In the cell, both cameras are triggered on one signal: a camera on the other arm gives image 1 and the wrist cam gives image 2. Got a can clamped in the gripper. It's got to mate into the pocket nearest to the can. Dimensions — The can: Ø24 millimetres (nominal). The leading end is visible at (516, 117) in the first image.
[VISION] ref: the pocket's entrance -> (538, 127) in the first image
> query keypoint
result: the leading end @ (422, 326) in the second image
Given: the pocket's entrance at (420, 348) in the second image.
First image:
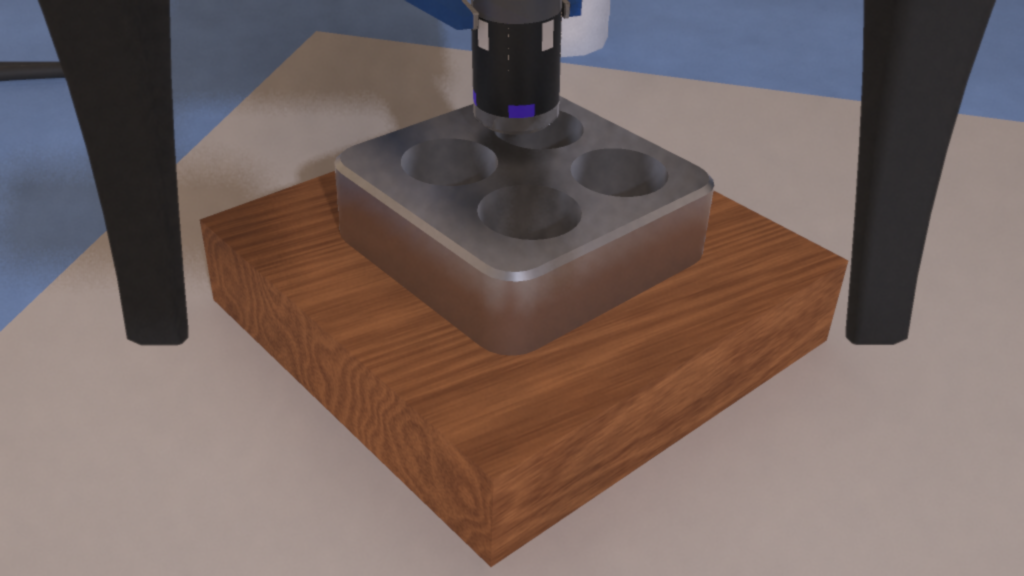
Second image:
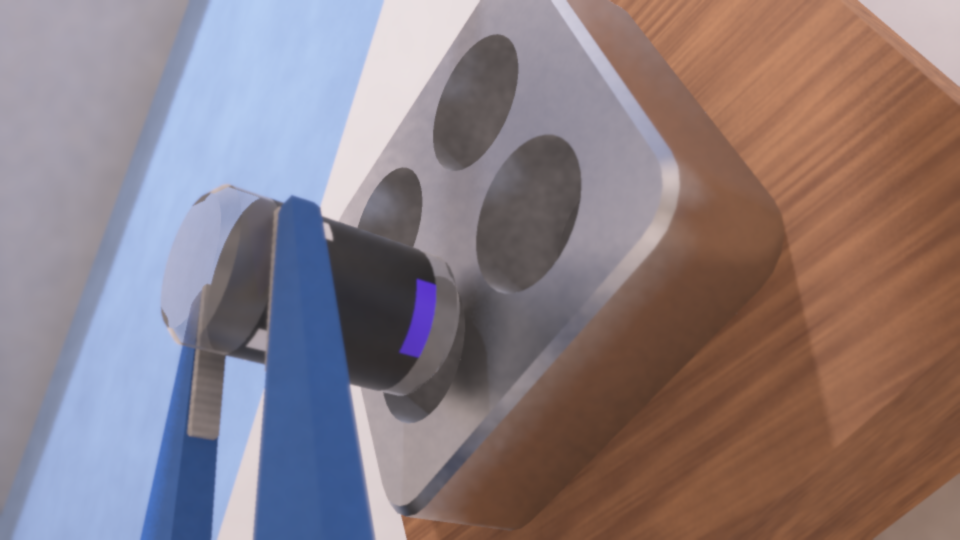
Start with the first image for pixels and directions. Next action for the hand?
Shift the can 6.3 mm right and 2.9 mm away from the camera. Then slide it straight in.
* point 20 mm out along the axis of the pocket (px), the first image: (541, 62)
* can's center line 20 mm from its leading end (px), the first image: (516, 51)
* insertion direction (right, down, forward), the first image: [-0.03, 0.81, 0.59]
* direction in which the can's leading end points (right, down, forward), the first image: [0.00, 0.80, 0.60]
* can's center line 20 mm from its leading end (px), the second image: (317, 296)
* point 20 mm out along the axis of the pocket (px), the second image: (318, 322)
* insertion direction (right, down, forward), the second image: [0.80, 0.26, 0.54]
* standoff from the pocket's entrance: 4.2 mm
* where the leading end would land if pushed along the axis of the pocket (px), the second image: (443, 332)
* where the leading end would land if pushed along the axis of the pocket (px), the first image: (515, 131)
